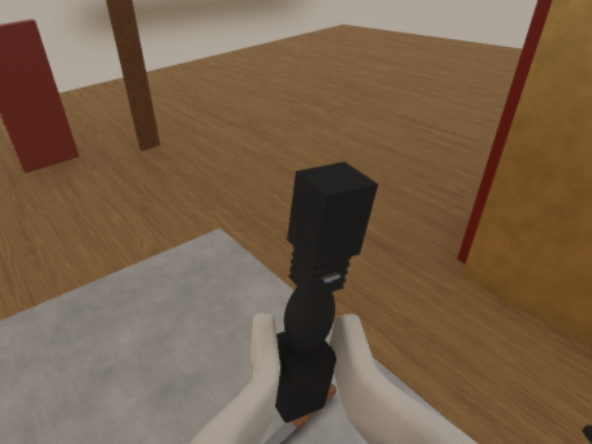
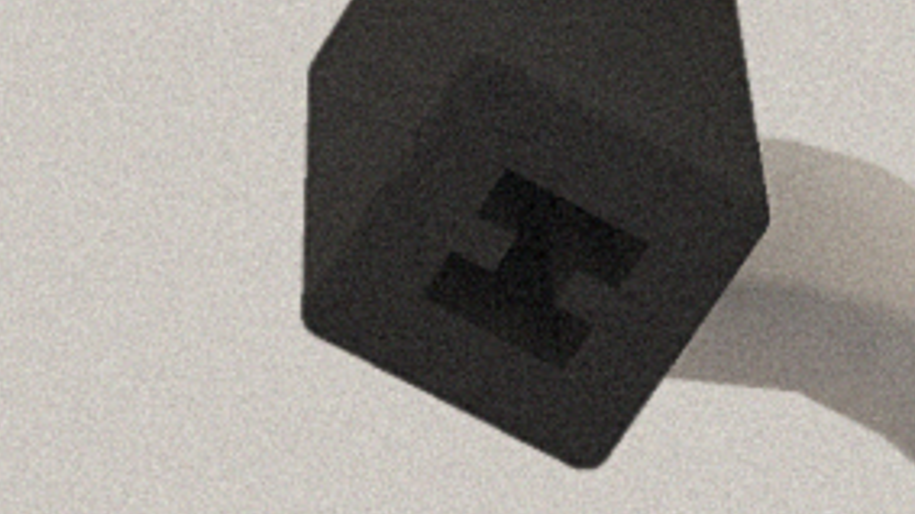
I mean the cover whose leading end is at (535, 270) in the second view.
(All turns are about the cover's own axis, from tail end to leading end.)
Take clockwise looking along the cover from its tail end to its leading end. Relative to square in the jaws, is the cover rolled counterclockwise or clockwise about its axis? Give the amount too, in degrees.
24° counterclockwise
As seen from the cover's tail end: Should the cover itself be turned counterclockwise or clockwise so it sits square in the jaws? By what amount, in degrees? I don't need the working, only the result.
24° clockwise
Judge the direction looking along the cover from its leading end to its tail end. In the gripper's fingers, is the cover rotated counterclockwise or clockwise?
Clockwise
